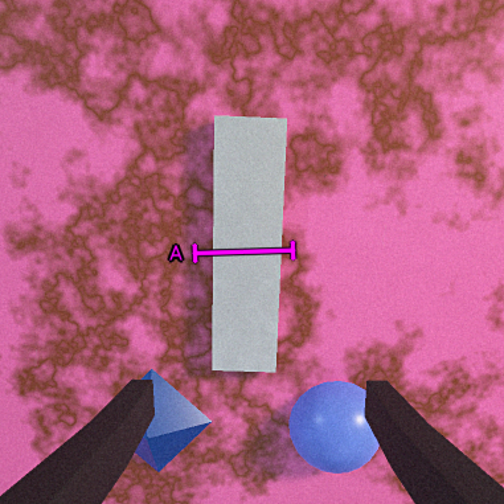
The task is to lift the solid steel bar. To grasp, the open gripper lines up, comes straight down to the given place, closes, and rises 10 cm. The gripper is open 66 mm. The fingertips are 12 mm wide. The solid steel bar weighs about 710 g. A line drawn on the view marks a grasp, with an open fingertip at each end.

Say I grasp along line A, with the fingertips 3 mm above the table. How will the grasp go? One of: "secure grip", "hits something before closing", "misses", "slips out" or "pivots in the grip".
secure grip
